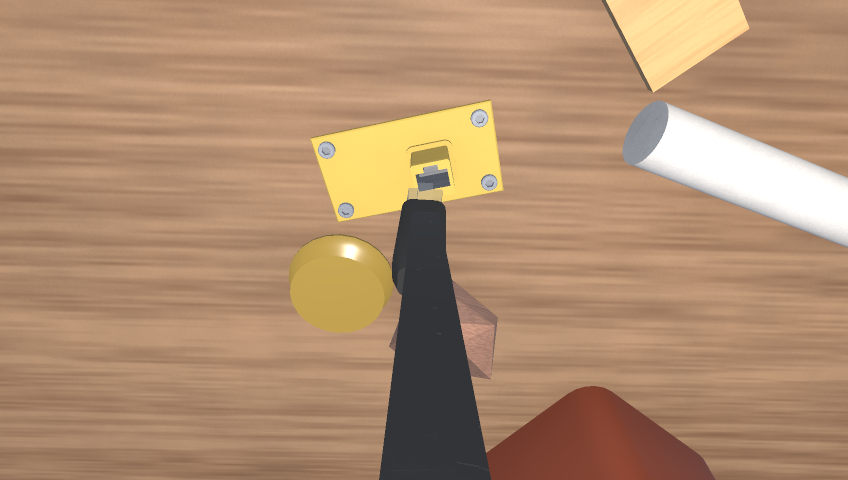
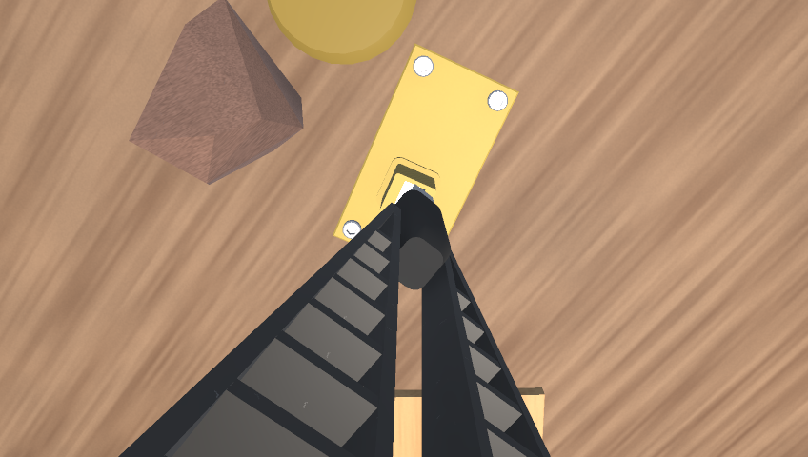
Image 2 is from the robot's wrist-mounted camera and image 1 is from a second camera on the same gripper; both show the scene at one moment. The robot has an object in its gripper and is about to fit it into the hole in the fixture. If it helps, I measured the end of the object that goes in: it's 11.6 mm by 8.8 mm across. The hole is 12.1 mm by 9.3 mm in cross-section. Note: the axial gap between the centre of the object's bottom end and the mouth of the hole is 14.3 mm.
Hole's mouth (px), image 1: (433, 180)
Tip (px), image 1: (425, 197)
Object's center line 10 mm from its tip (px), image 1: (424, 209)
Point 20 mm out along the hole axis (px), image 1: (434, 202)
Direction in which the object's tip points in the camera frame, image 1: [0.04, -0.49, 0.87]
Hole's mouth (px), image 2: (407, 201)
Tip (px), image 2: (411, 205)
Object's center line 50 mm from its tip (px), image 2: (415, 259)
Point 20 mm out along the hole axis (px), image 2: (406, 219)
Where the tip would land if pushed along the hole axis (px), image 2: (411, 193)
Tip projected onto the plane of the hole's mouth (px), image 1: (424, 181)

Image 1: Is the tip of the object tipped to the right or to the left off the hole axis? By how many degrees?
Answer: Right, 2°

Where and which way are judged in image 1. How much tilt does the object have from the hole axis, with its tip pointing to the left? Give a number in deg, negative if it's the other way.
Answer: -2

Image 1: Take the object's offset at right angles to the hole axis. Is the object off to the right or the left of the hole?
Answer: It's off to the left.

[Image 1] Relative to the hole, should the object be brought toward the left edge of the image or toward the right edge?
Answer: It should be brought toward the right edge.

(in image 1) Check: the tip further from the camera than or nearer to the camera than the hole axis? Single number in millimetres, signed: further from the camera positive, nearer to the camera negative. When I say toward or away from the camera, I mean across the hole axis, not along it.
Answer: 0

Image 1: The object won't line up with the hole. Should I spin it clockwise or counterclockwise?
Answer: Spin it 15° counterclockwise.

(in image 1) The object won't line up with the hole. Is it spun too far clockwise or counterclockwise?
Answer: It's spun 15° too far clockwise.

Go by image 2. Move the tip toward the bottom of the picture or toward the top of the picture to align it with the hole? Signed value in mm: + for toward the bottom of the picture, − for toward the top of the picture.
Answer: 3

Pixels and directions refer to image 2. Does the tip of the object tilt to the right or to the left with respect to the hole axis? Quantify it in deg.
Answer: Left, 1°
